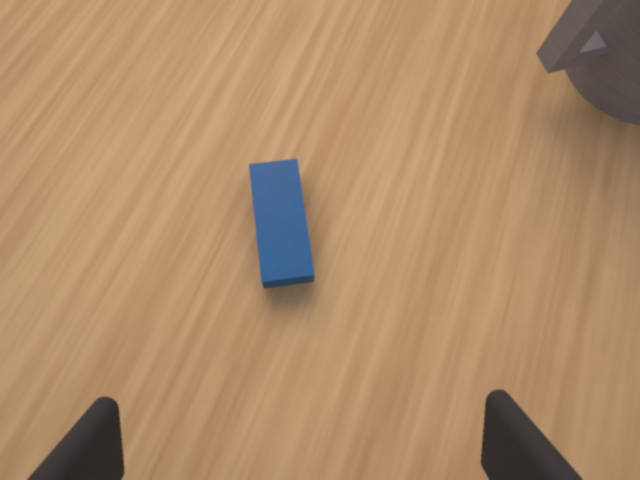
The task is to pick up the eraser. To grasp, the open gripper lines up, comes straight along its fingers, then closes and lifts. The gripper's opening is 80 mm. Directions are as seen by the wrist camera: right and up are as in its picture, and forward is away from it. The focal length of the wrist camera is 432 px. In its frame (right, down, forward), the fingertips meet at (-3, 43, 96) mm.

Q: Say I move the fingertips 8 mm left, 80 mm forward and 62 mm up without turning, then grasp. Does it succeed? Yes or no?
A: No

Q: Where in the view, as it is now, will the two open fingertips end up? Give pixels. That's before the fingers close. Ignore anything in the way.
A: (194, 194) and (390, 194)

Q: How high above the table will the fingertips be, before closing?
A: 15 mm
